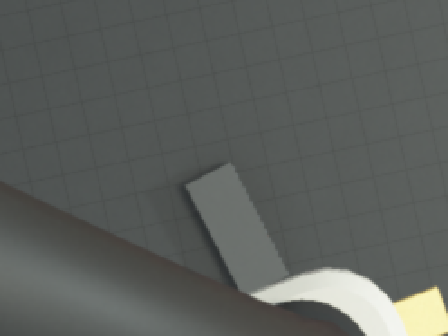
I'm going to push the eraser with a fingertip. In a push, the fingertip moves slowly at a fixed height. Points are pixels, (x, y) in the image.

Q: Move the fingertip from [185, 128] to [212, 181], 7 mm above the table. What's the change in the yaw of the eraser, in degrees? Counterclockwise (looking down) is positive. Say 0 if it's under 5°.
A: 0
